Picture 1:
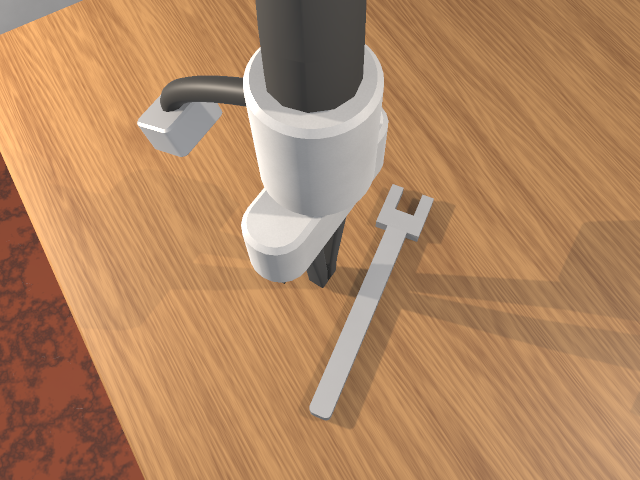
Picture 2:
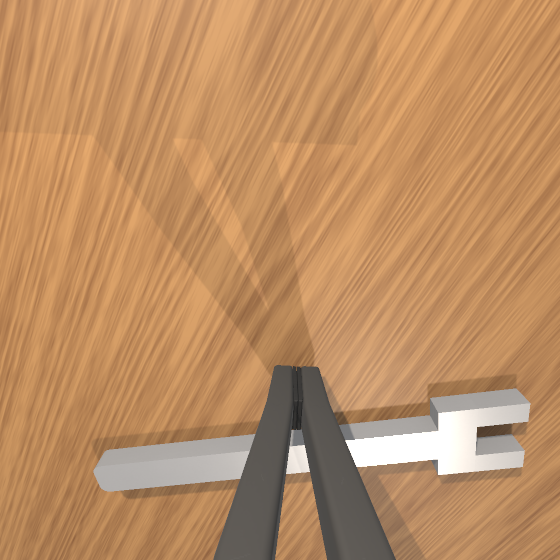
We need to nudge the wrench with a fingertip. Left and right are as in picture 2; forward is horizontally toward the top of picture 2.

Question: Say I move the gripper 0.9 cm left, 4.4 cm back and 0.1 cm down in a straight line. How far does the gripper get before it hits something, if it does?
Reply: About 2.5 cm
